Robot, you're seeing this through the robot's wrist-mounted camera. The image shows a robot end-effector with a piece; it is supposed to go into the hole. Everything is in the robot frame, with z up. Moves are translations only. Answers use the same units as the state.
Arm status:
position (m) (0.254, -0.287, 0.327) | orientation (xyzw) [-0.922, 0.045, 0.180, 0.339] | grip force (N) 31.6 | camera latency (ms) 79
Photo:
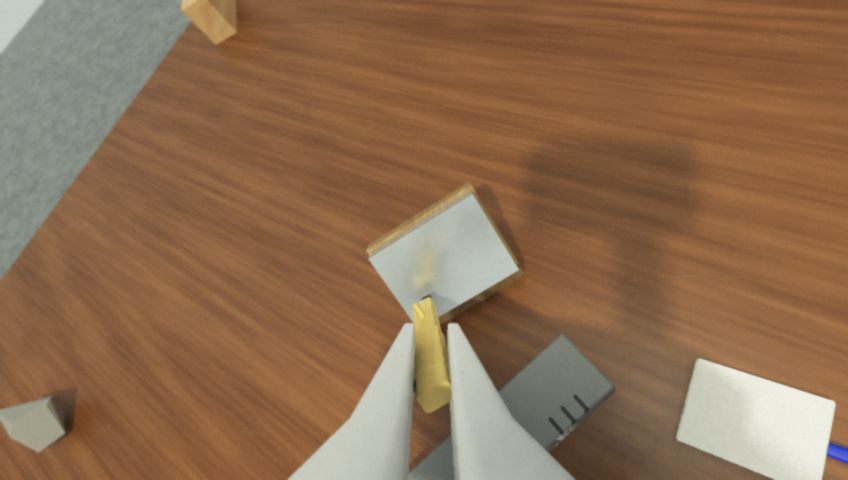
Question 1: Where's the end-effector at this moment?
(0.254, -0.287, 0.327)
